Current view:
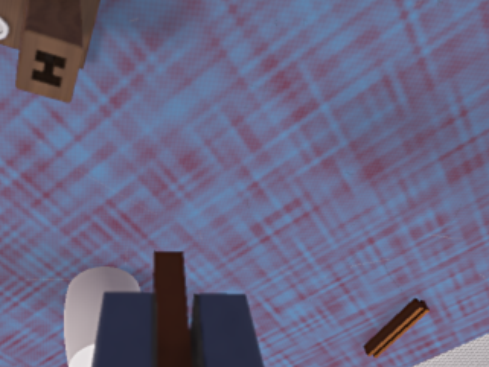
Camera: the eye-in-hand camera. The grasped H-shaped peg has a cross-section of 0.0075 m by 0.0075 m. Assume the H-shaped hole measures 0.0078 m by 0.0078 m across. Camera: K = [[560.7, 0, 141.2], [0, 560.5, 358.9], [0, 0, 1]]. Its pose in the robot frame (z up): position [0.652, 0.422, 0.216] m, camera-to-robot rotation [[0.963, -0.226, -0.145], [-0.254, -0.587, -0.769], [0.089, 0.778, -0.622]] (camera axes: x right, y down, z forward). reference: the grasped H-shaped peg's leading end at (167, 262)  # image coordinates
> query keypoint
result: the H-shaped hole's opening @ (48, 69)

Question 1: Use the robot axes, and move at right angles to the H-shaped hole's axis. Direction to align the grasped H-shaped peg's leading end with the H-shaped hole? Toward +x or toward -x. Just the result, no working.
-x
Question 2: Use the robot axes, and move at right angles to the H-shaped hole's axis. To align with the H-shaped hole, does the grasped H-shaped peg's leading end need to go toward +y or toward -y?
+y
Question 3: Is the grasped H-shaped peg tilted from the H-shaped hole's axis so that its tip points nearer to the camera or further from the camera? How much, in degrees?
3.0° further
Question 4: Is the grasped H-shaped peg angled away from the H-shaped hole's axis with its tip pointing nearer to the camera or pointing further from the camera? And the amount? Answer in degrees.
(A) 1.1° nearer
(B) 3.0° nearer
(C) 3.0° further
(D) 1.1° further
C
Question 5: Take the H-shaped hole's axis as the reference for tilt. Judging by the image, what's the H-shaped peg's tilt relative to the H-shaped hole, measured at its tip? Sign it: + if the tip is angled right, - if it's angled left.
5.1°
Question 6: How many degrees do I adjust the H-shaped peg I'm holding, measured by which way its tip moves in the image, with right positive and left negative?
-5.1°
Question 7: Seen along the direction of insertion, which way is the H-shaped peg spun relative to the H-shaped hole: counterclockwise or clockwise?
It's spun counterclockwise.
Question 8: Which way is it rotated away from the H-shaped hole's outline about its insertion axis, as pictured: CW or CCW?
CCW
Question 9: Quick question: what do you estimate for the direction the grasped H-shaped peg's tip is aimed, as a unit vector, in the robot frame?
[0.08, -0.07, -0.99]
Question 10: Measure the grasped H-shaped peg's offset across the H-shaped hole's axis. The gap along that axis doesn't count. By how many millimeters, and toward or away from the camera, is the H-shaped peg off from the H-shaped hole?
30.5 mm away from the camera.
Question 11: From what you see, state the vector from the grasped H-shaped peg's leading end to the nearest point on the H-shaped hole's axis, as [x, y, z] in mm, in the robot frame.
[-18.4, 35.4, 0.0]
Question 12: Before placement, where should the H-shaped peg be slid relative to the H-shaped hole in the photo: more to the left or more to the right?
It should be slid more to the left.
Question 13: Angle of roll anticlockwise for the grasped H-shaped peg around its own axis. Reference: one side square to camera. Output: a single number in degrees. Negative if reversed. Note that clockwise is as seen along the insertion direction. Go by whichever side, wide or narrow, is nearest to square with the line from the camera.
-4.8
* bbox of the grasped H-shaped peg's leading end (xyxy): [152, 250, 183, 274]
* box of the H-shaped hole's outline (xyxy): [31, 49, 66, 87]
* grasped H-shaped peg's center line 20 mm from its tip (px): (170, 318)
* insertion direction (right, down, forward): [-0.09, -0.78, 0.62]
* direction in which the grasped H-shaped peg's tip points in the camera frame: [0.00, -0.75, 0.66]
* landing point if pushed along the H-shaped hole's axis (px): (150, 166)
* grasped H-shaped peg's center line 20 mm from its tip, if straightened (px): (178, 320)
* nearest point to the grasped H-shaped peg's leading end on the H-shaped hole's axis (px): (45, 163)
